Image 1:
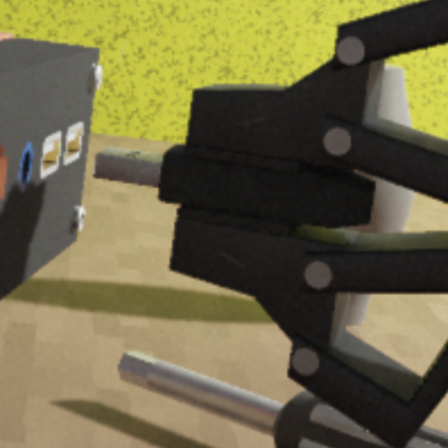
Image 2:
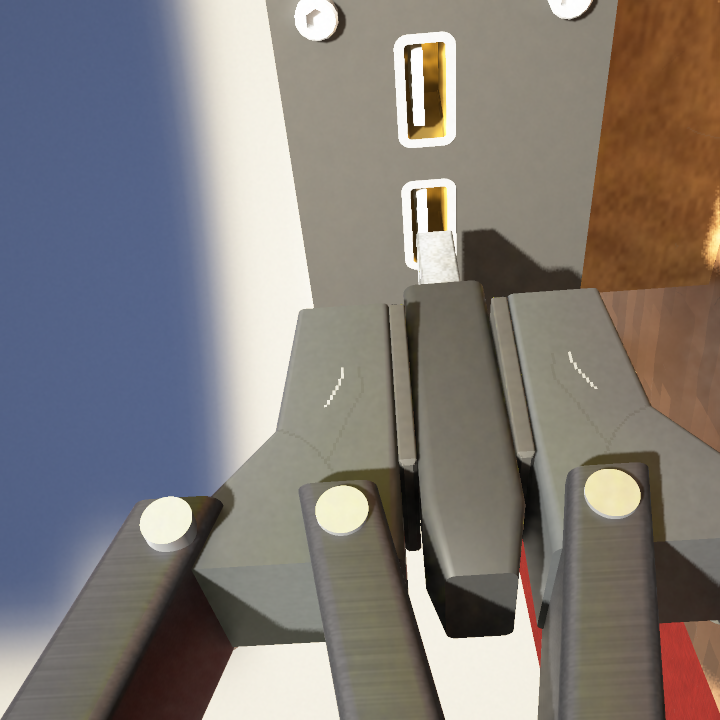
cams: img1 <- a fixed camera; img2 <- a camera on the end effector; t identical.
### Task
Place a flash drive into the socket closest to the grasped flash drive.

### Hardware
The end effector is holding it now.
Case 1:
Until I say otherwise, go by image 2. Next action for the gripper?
It's lined up and straight, so slide it straight in.
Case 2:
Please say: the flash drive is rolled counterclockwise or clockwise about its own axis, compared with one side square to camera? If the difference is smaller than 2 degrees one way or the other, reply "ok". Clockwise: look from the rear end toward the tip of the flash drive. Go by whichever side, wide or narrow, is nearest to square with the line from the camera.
clockwise
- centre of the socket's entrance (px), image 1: [51, 154]
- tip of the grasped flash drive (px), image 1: [100, 161]
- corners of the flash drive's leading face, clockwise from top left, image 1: [95, 153], [108, 145], [104, 169], [92, 178]
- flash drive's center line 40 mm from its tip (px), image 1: [324, 195]
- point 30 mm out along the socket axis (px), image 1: [215, 178]
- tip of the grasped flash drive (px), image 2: [435, 268]
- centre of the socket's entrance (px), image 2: [429, 225]
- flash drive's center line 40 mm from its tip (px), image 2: [469, 527]
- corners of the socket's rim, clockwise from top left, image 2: [410, 188], [447, 185], [447, 260], [413, 262]
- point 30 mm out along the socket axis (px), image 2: [450, 383]
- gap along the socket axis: 9.1 mm
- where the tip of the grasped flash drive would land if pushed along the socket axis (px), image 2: [429, 226]
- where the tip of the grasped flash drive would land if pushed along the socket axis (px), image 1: [50, 154]
